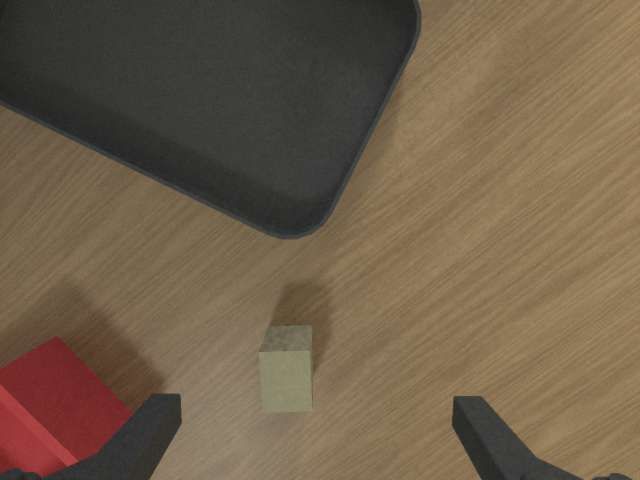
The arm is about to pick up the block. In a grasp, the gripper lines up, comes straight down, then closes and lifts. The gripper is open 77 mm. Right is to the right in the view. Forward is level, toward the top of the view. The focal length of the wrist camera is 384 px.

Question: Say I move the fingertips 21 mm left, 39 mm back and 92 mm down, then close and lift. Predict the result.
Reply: It's held firmly, and lifts cleanly.

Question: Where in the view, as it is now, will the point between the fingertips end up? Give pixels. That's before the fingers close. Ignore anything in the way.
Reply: (279, 377)

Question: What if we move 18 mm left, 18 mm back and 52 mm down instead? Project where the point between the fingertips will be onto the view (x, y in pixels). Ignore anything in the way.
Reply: (275, 376)

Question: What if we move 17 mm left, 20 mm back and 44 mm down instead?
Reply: (276, 391)

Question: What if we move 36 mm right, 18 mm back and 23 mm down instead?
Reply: (420, 417)

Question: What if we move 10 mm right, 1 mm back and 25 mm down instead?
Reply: (346, 369)
